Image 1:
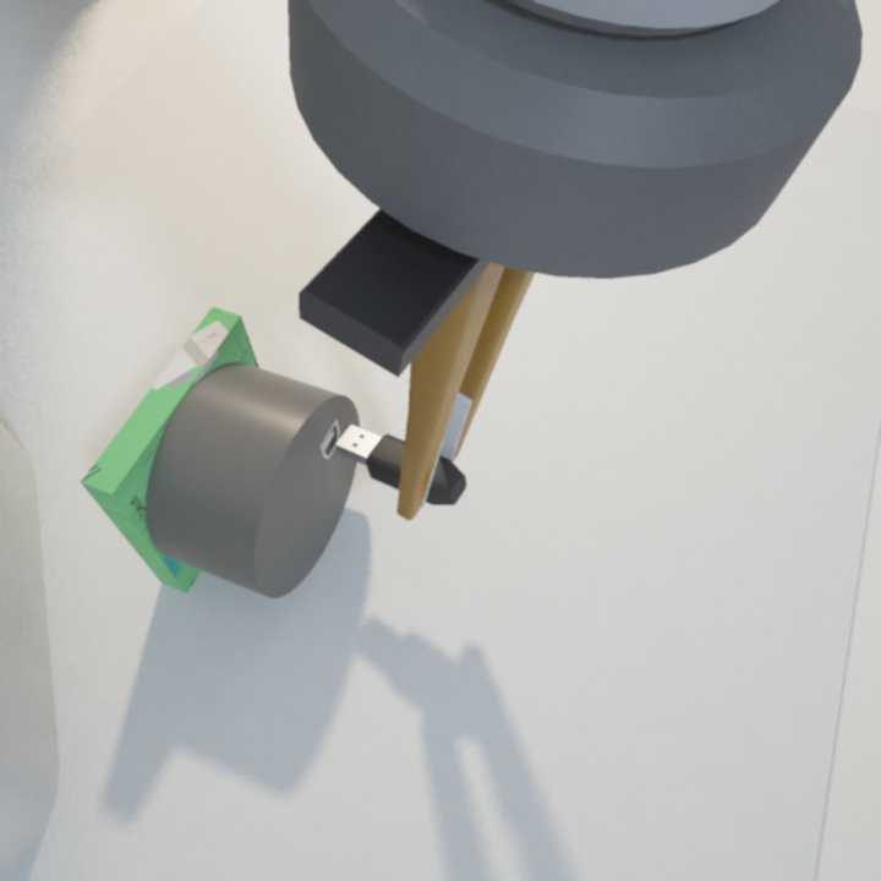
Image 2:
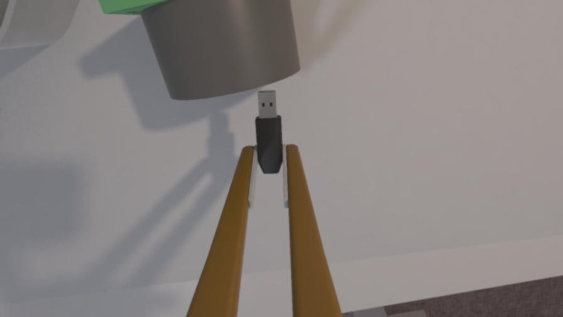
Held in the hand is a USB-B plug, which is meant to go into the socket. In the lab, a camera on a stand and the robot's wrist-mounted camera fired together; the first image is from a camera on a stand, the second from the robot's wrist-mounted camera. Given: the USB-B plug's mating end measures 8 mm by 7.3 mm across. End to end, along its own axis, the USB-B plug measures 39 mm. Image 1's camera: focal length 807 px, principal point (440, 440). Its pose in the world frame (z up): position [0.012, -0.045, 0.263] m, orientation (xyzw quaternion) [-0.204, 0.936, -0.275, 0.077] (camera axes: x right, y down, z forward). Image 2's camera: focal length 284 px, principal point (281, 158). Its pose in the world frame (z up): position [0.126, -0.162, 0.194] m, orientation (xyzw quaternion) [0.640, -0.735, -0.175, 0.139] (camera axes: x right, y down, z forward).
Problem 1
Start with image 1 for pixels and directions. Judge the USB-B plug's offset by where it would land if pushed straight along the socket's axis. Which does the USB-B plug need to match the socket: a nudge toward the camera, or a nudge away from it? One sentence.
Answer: It needs a nudge away from the camera.
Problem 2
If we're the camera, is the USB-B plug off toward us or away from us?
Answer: toward us
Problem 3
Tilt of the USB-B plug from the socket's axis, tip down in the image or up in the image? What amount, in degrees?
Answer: up, 4°
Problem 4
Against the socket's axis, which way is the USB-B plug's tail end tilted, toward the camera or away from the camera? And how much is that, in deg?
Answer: toward, 10°
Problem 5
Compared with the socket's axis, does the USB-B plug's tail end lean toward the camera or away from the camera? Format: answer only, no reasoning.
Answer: toward
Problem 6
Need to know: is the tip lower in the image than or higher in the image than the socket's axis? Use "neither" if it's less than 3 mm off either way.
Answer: neither
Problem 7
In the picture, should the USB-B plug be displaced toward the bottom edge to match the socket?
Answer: Yes
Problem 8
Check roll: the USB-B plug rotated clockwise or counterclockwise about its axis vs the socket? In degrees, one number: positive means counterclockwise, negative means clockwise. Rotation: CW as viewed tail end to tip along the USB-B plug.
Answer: -2
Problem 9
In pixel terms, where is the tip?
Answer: (345, 441)
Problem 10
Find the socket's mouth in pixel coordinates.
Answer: (331, 441)
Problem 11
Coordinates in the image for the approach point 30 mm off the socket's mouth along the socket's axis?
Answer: (422, 472)
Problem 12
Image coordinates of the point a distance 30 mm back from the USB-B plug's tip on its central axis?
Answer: (430, 477)
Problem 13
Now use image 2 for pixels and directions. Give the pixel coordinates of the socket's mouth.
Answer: (265, 77)
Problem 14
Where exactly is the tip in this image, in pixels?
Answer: (266, 90)
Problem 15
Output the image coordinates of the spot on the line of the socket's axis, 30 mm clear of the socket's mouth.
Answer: (277, 137)
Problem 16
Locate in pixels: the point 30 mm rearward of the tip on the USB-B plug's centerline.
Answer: (270, 153)
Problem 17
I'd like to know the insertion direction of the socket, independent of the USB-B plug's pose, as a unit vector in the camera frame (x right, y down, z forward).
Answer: [-0.18, -0.89, -0.42]
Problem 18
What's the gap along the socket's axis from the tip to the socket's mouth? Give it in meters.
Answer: 0.0054 m
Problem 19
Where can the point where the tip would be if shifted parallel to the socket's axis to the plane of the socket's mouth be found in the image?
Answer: (264, 79)
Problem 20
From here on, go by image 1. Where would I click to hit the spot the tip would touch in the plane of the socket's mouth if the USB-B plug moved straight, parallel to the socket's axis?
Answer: (329, 436)
